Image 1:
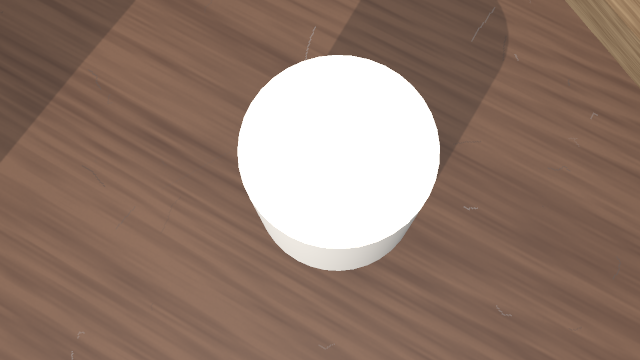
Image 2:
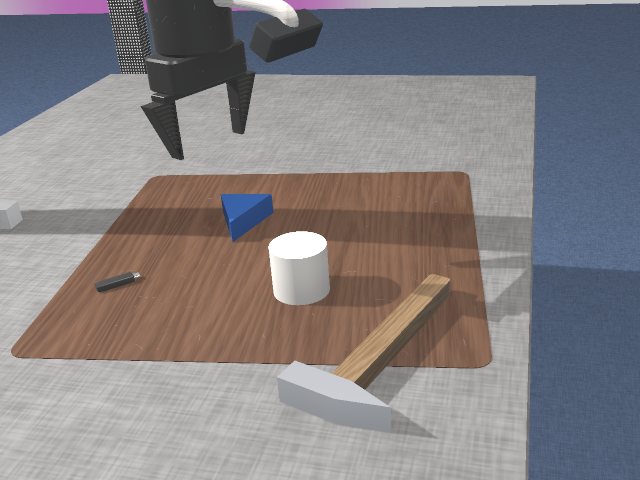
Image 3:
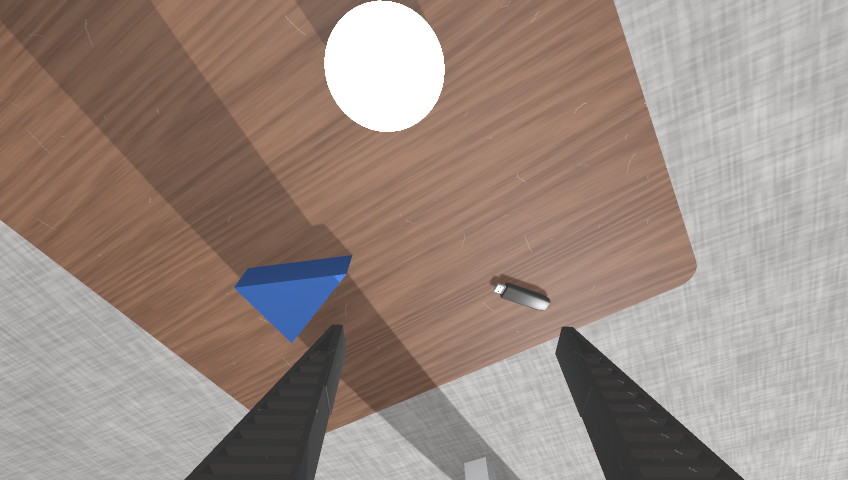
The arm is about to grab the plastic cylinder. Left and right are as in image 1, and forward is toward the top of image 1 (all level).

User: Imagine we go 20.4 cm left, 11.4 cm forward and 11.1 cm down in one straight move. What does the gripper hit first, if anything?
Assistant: Nothing
